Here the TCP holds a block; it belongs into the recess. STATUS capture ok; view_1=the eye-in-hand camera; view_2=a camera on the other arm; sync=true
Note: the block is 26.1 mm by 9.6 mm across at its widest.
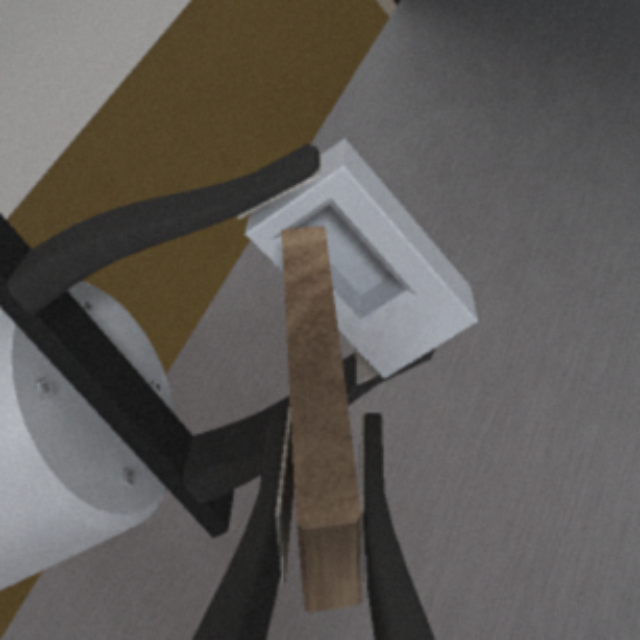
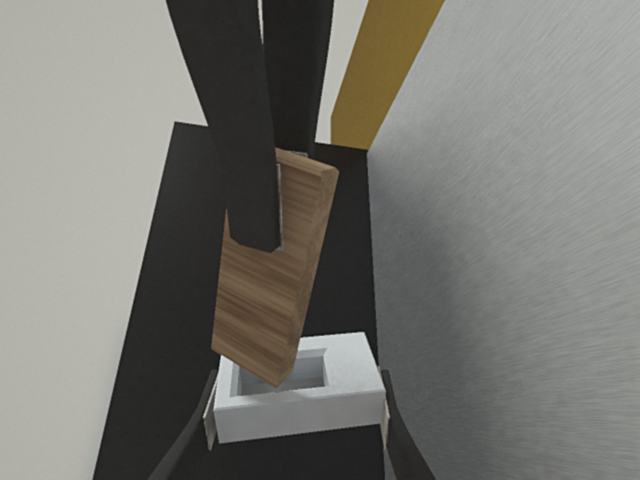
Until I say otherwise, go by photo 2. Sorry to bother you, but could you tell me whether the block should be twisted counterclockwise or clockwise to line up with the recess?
Counterclockwise

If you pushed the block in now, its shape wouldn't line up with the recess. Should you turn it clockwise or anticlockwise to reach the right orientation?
Turn it anticlockwise.

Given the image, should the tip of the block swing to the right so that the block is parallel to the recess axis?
Yes

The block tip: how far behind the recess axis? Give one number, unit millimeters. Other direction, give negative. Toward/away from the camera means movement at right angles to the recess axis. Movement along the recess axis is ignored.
-3.1

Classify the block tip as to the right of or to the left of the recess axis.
Left

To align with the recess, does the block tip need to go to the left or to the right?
Right

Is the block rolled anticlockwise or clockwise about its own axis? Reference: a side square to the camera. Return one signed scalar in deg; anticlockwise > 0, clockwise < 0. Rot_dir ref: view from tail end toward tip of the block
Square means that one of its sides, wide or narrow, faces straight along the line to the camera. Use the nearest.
-31
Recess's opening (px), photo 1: (345, 268)
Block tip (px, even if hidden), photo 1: (305, 269)
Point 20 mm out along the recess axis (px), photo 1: (343, 319)
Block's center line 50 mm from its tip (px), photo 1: (322, 463)
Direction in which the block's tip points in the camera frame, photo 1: [-0.15, -0.54, 0.82]
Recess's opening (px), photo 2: (282, 370)
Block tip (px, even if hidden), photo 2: (251, 361)
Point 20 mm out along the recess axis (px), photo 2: (280, 325)
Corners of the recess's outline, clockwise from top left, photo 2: (238, 360), (323, 351), (329, 382), (236, 392)
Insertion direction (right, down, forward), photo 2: [-0.01, 0.90, 0.44]
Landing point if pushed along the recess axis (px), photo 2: (253, 381)
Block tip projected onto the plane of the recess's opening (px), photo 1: (308, 248)

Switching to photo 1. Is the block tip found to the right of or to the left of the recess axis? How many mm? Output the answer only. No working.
Left, 9.3 mm
